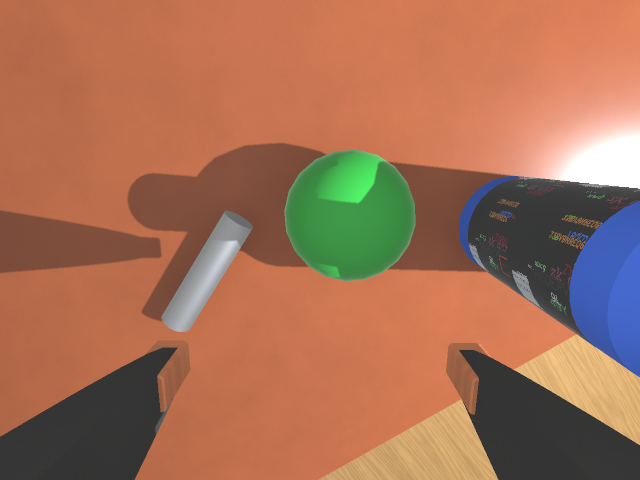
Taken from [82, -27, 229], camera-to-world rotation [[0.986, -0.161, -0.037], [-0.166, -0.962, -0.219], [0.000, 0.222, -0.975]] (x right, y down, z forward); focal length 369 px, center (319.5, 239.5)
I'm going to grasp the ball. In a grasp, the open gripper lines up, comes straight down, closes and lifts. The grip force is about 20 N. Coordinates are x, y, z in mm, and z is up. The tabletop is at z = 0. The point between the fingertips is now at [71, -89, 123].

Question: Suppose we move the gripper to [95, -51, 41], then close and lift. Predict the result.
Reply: It's held firmly, and lifts cleanly.

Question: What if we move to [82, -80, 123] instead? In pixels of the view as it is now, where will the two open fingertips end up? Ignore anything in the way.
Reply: [217, 325] and [479, 327]

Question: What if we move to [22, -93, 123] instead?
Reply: [46, 391] and [297, 393]
